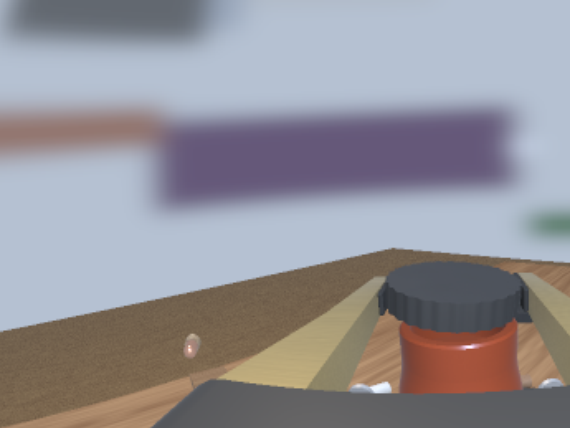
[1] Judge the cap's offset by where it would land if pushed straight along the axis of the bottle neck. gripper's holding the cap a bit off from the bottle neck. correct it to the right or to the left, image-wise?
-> to the right

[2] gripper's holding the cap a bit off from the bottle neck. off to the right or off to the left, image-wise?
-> to the left

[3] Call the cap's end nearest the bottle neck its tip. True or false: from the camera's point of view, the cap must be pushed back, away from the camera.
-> False

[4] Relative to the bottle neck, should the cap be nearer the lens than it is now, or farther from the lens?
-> Nearer

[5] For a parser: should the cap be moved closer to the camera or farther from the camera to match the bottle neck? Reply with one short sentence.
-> It should be moved closer to the camera.

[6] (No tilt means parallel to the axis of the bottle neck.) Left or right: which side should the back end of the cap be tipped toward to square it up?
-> Left

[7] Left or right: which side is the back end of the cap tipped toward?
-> Right

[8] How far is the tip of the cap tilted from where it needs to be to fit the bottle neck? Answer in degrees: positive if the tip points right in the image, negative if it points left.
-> -5°

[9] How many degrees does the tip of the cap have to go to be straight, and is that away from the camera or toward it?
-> 4°, toward the camera
